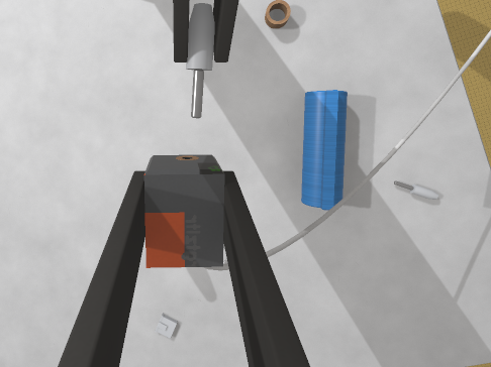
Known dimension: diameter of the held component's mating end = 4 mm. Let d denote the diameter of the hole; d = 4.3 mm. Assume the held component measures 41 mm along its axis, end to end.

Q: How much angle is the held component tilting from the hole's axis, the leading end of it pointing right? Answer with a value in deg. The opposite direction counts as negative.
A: -3

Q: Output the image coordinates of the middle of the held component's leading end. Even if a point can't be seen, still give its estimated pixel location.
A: [196, 117]

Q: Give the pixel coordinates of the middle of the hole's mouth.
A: [187, 158]

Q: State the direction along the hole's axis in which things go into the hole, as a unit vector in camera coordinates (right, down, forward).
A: [0.00, 0.99, 0.15]

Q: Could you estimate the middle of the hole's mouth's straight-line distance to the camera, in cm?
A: 12.6 cm

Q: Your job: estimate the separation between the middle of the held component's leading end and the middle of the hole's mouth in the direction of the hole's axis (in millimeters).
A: 15 mm

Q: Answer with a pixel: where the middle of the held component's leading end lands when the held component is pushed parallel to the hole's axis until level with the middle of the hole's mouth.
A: [196, 157]
